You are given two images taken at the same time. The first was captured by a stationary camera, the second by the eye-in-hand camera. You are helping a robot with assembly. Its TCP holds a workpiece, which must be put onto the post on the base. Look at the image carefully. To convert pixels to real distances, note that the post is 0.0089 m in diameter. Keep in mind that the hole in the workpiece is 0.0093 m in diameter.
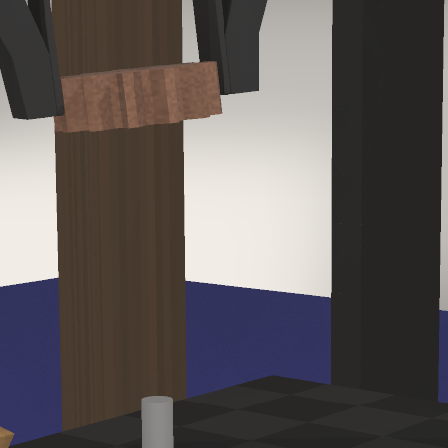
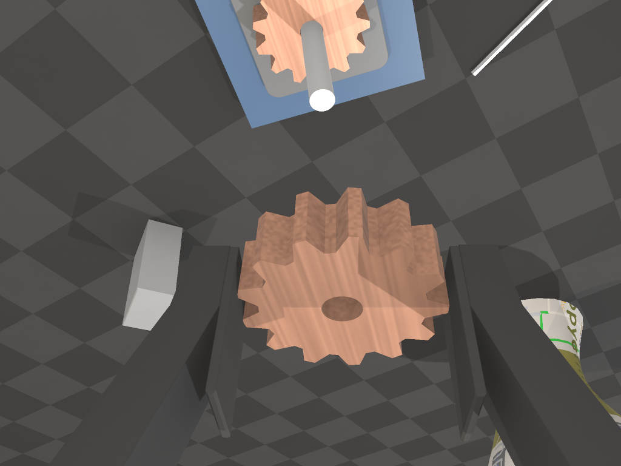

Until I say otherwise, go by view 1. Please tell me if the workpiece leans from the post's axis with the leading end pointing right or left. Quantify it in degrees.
right, 6 degrees
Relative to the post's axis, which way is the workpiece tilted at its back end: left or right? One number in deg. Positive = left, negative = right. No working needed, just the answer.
6
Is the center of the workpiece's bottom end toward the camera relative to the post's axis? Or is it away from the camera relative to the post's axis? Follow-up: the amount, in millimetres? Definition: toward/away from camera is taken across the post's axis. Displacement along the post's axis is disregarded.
away, 6.0 mm
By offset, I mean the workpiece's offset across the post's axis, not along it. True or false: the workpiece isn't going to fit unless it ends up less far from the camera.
True
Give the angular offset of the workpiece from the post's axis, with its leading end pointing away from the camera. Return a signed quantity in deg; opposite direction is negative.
2
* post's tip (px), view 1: (157, 399)
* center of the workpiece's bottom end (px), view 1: (139, 121)
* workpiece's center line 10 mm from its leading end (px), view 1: (134, 85)
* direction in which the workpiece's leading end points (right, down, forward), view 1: [0.10, 0.98, 0.19]
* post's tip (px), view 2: (322, 100)
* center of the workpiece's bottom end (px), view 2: (342, 260)
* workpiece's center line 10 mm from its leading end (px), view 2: (342, 293)
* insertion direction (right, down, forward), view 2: [-0.07, -0.72, 0.69]
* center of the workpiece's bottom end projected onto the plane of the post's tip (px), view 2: (315, 83)
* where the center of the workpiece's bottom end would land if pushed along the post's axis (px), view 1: (143, 394)
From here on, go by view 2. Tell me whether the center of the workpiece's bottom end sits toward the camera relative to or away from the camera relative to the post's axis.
toward
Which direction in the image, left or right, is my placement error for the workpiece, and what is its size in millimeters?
Left, 1.3 mm
